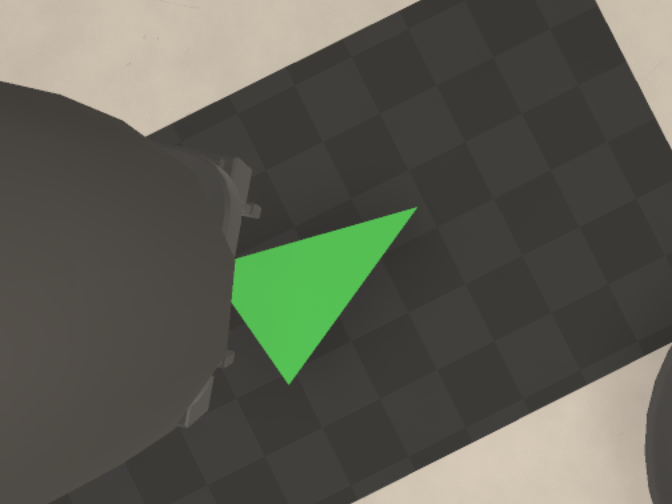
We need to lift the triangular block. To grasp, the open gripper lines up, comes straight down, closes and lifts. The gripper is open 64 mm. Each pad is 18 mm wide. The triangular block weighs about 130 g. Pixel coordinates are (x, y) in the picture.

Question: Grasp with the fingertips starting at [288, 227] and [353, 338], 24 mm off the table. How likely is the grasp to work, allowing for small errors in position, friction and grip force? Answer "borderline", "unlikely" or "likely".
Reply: likely
